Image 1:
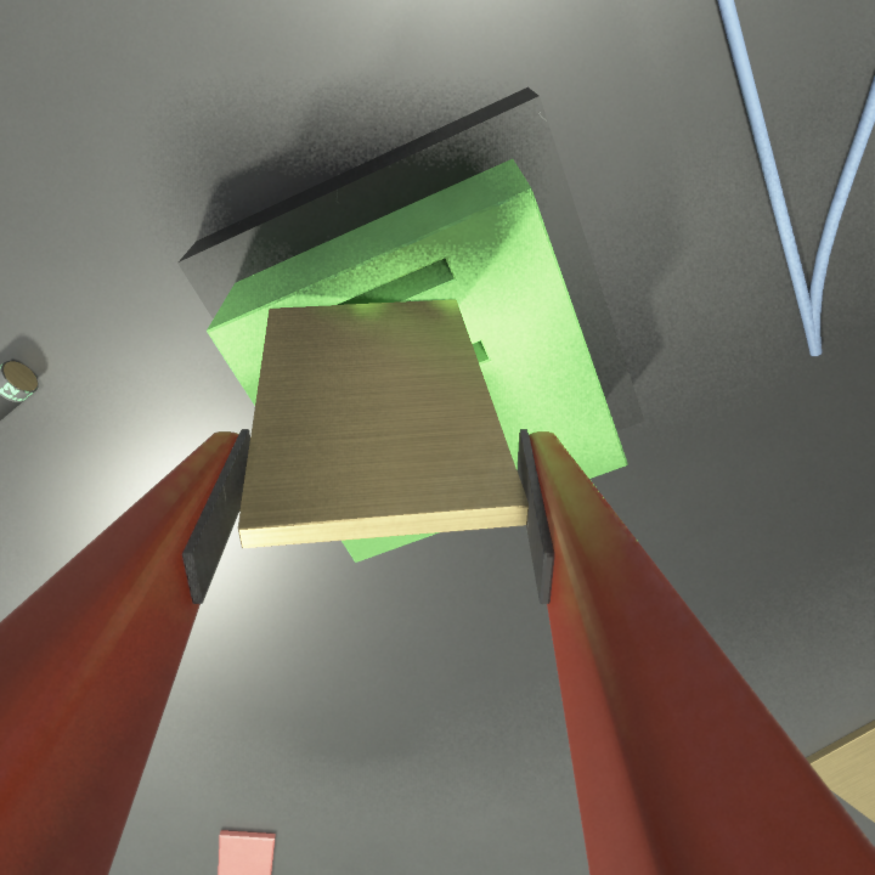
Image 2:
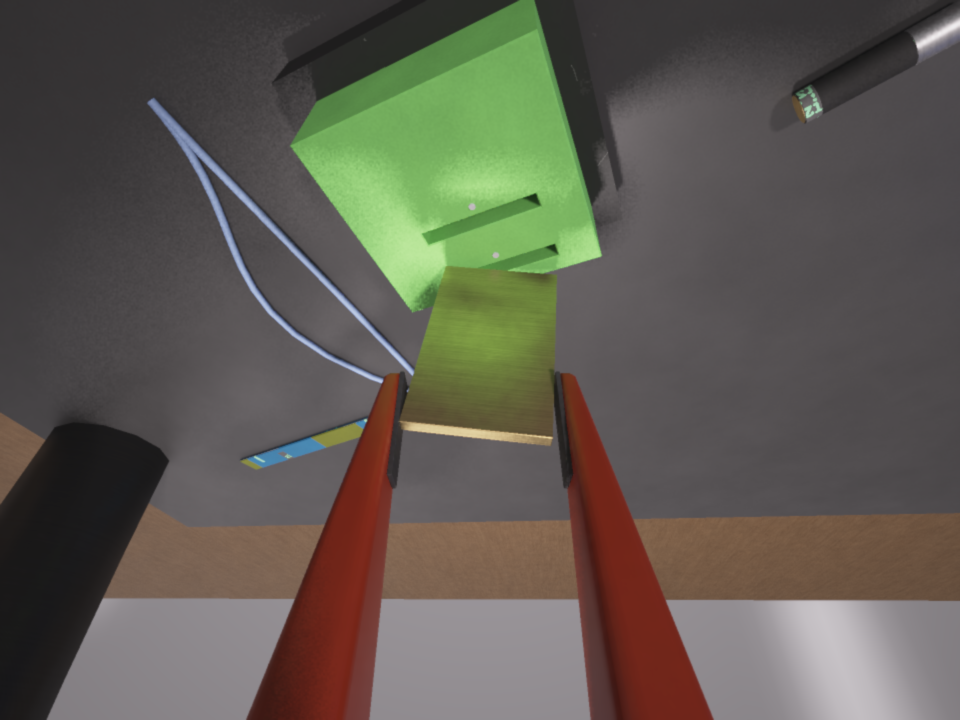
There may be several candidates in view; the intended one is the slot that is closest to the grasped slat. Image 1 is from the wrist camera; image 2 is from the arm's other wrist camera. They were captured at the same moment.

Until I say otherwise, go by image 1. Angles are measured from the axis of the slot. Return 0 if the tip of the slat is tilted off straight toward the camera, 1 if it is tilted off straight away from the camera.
0
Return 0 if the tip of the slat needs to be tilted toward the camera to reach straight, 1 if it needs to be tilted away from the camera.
1
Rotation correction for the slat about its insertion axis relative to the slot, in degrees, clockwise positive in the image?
-23
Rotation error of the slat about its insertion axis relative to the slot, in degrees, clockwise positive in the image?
+23
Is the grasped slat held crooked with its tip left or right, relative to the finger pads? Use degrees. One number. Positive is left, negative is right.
7
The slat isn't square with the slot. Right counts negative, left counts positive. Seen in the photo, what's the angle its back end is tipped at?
-6°
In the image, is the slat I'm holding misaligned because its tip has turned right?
No
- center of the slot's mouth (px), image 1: (363, 305)
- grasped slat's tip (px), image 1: (364, 311)
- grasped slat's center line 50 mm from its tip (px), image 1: (380, 462)
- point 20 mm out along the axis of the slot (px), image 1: (357, 346)
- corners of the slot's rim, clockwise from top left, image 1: (275, 331), (445, 258), (454, 279), (286, 350)
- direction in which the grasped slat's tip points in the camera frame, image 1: [-0.13, -0.57, 0.81]
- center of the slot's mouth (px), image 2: (501, 267)
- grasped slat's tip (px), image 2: (500, 274)
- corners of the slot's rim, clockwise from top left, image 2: (448, 278), (554, 244), (558, 255), (453, 287)
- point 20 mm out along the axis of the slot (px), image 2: (501, 309)
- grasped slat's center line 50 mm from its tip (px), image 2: (482, 389)
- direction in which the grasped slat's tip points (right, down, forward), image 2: [0.13, -0.72, 0.68]
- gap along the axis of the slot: 3.3 mm
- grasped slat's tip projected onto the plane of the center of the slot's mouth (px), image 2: (500, 267)
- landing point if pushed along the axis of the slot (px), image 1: (365, 305)
